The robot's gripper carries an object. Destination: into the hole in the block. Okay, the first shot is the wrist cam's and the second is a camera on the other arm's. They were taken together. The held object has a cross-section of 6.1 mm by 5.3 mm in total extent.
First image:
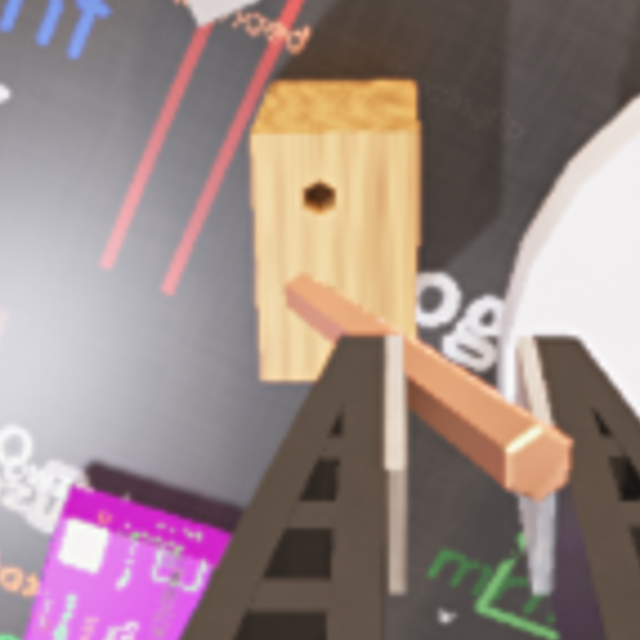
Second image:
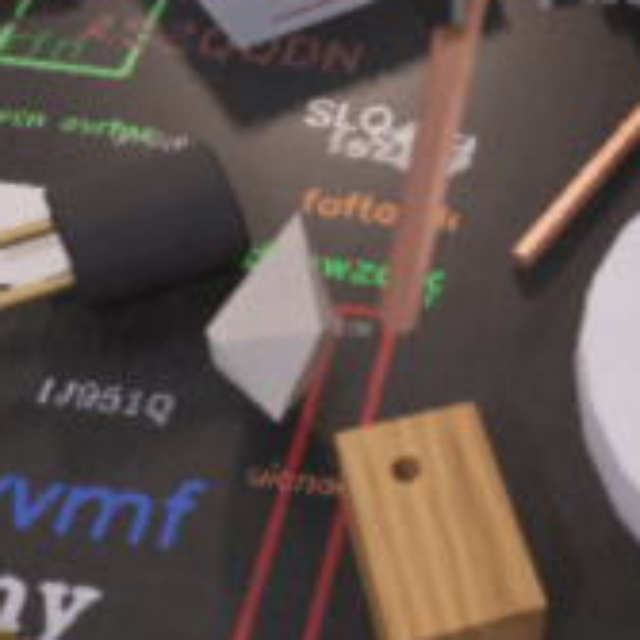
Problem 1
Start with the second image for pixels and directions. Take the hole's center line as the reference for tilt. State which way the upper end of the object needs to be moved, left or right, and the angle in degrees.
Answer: Left, 13 degrees
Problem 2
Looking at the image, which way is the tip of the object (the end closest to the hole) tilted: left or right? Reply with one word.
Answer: left
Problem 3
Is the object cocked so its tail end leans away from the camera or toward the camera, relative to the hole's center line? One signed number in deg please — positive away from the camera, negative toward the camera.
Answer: 17
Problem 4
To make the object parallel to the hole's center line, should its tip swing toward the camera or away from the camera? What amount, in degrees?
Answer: Away, 17 degrees
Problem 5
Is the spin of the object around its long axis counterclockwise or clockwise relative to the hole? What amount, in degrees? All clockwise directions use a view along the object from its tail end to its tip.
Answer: Hard to tell from this view: somewhere between 8 degrees clockwise and 23 degrees counterclockwise. A closer look or another angle would help.
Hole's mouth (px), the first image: [319, 198]
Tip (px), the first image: [303, 293]
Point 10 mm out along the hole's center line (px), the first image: [316, 218]
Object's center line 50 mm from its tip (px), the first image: [408, 369]
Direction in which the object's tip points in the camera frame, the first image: [-0.27, -0.25, 0.93]
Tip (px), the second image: [396, 324]
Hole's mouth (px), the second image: [406, 469]
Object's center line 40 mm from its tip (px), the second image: [443, 95]
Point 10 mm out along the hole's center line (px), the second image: [404, 439]
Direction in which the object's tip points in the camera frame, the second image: [-0.23, 0.81, 0.54]
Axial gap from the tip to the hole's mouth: 42.2 mm
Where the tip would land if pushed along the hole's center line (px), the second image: [405, 465]
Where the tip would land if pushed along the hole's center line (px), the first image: [319, 194]
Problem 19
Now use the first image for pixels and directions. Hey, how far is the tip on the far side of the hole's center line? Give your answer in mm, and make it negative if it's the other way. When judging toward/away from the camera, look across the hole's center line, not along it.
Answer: -0.7
